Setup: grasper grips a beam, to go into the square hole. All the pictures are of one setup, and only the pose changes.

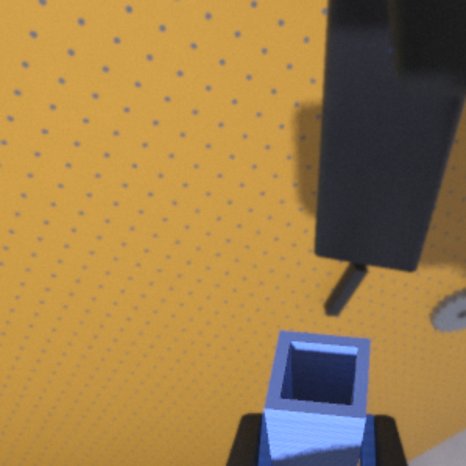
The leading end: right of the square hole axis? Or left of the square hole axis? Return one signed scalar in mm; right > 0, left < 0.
4.8
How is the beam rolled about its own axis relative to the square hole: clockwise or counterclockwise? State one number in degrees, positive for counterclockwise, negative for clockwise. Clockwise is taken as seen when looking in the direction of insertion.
-4
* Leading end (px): (370,230)

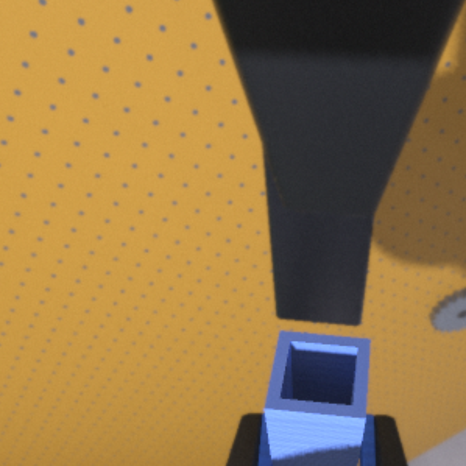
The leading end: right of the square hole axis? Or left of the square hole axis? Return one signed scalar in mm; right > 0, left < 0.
0.0
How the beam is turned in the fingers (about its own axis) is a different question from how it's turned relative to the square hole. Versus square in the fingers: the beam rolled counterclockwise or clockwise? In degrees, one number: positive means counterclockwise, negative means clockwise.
0
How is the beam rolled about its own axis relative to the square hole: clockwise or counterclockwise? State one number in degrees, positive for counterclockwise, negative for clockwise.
0
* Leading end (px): (322,291)

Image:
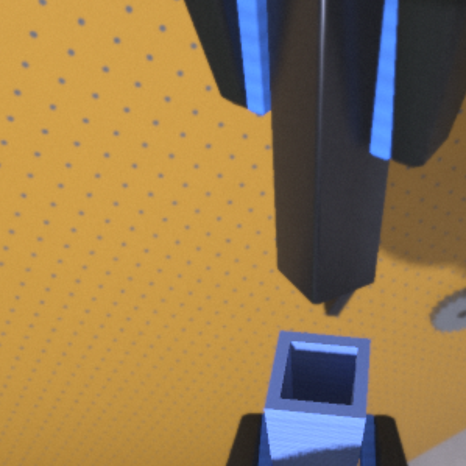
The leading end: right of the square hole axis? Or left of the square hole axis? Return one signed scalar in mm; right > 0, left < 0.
0.3
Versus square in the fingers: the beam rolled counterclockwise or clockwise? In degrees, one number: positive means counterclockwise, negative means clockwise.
-25
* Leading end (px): (325,274)

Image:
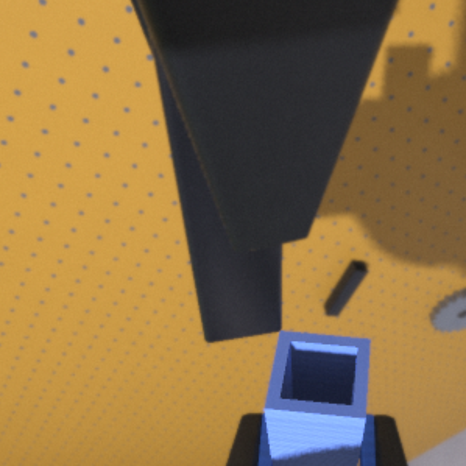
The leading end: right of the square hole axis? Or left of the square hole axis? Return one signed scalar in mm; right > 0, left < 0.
-10.8
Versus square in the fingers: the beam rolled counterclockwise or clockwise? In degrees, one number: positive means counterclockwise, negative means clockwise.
-7
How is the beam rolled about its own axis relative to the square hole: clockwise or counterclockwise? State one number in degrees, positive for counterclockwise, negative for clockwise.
21
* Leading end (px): (238,309)

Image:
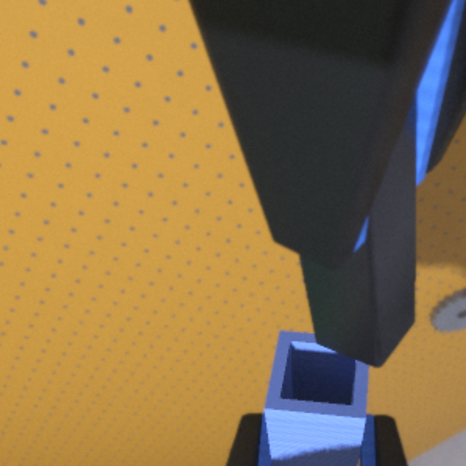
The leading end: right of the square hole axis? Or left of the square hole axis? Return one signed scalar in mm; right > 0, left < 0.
5.9
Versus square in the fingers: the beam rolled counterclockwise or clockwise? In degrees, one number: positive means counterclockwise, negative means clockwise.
0
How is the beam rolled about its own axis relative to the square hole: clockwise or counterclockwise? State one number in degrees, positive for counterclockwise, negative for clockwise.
-28
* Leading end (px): (365,330)

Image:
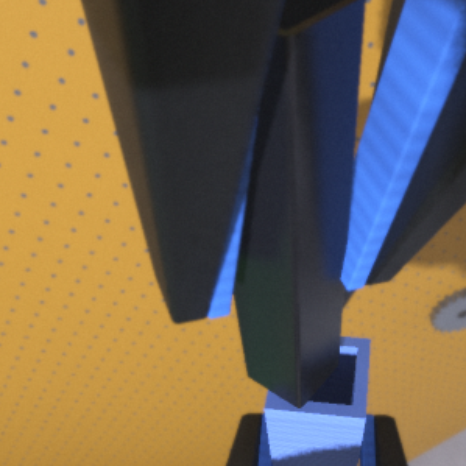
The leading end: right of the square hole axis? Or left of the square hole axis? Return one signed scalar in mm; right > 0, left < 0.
-4.0
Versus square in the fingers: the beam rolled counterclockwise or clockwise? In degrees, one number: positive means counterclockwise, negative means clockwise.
29
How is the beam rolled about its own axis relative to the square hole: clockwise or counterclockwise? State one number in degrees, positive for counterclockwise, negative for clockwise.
-29
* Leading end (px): (293,368)

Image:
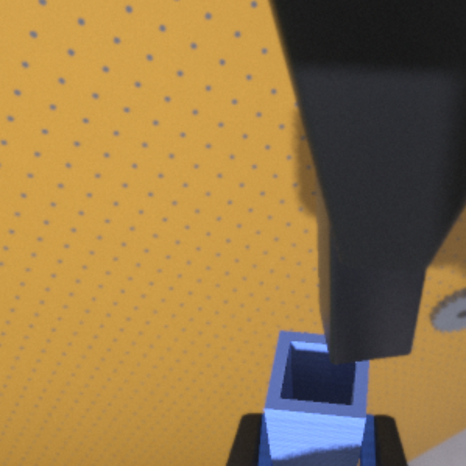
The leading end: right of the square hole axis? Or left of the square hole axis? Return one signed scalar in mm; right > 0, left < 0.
5.4
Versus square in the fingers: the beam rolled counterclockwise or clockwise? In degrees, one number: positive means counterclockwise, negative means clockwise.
15
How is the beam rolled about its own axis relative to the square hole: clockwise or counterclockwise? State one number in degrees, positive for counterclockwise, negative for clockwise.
15
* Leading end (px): (363,328)

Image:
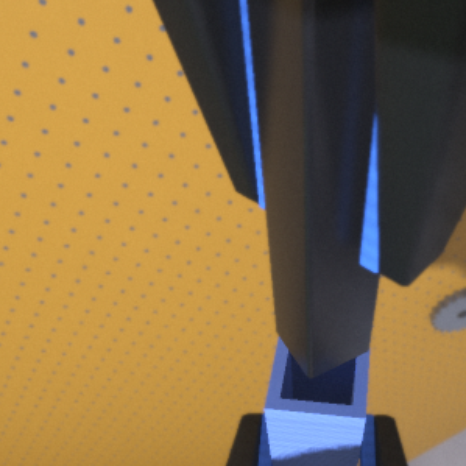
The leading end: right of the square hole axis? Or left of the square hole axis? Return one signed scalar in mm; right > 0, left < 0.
0.2
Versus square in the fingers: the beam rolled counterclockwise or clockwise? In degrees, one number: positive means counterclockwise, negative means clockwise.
-19
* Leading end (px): (322,339)
